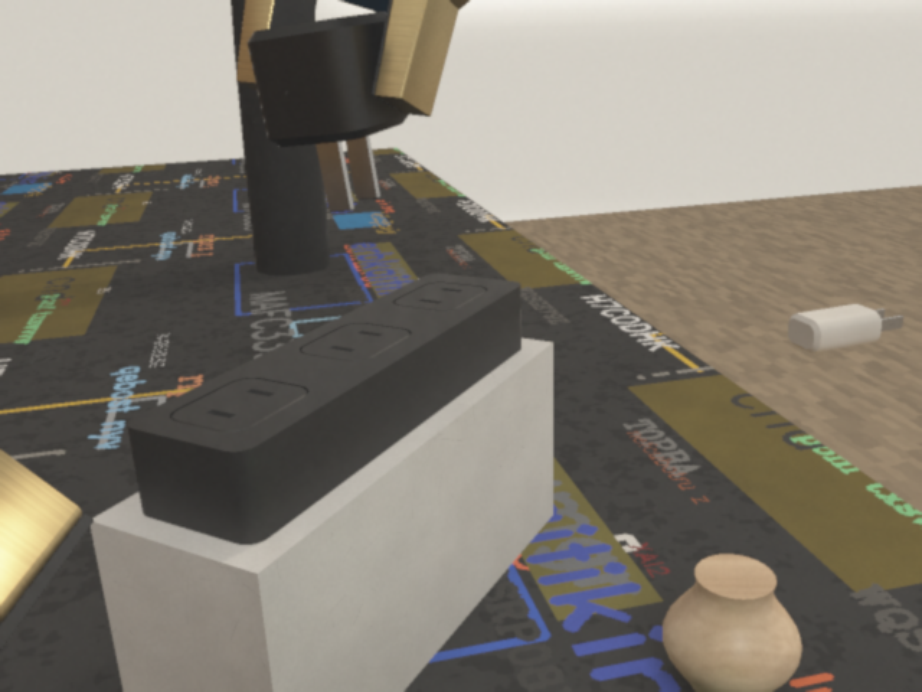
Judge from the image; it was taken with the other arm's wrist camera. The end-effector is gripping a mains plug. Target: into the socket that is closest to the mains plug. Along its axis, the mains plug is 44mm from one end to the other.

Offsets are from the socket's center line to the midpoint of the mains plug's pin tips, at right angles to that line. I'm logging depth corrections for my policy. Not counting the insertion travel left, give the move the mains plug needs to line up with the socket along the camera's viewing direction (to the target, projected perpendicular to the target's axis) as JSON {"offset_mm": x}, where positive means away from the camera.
{"offset_mm": -3.3}
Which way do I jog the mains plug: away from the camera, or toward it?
toward
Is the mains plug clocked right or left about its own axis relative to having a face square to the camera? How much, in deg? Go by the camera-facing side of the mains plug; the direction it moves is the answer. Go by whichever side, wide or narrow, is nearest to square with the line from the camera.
34° left
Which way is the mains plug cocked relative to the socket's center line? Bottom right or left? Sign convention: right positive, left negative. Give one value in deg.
6
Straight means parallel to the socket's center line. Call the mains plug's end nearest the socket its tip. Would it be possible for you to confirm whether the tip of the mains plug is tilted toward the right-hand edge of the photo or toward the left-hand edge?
It is tilted toward the right-hand edge.
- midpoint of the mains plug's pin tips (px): (355,205)
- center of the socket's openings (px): (356,340)
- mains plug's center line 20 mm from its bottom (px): (340,123)
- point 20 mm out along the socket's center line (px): (350,265)
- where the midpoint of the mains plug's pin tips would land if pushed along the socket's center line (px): (365,336)
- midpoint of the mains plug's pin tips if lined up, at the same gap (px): (345,208)
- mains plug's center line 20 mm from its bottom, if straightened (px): (349,122)
